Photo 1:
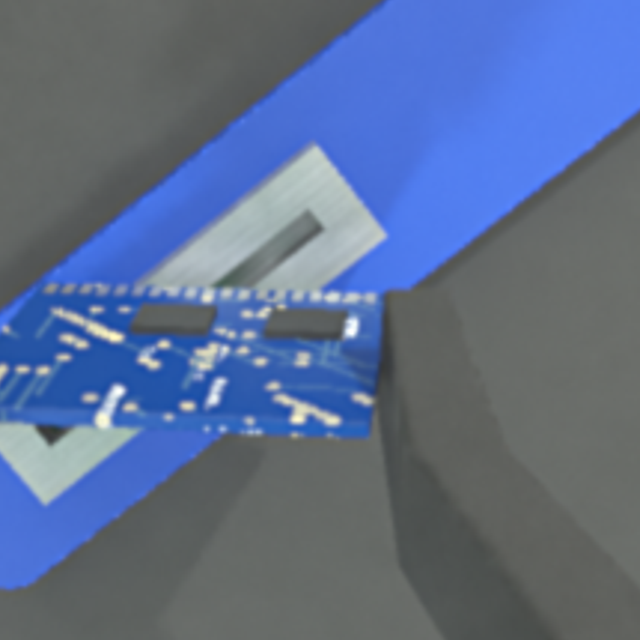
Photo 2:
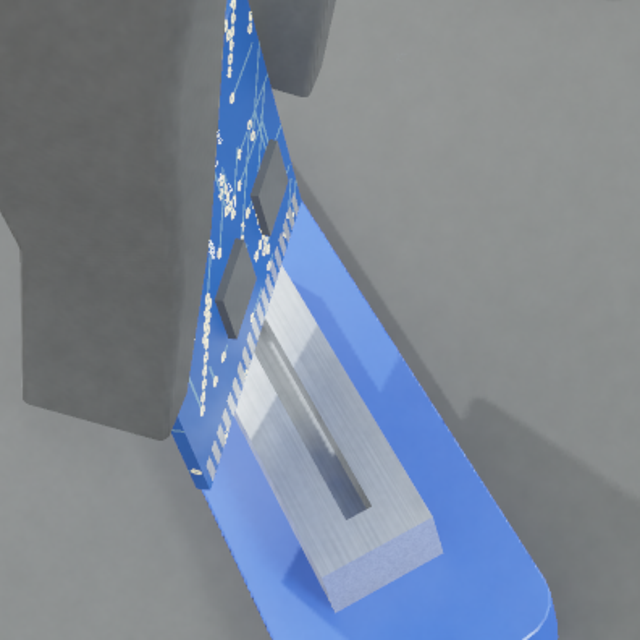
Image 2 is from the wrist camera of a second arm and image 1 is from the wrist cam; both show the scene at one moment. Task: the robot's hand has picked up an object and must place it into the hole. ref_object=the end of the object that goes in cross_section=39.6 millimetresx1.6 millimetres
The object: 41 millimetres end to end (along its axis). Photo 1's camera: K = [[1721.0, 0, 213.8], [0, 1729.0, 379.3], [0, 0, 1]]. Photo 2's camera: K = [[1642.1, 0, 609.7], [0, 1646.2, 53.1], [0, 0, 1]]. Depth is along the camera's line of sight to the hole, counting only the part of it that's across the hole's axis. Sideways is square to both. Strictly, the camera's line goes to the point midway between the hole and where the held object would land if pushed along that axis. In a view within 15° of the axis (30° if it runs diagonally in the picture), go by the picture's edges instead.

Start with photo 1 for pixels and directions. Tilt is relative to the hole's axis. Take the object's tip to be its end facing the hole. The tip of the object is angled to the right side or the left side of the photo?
It is angled to the right side.

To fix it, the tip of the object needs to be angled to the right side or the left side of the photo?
It needs to be angled to the left side.

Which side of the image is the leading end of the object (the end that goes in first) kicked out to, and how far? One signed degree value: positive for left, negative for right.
-8°

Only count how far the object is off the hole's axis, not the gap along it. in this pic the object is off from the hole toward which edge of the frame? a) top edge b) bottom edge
a

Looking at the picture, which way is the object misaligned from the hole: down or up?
Up

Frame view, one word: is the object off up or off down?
up

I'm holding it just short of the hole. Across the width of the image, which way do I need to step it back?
To the left.

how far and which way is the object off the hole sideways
4.2 mm right

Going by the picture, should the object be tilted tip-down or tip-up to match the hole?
tip-down

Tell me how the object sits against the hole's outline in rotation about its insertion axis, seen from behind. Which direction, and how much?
Clockwise, 39 degrees
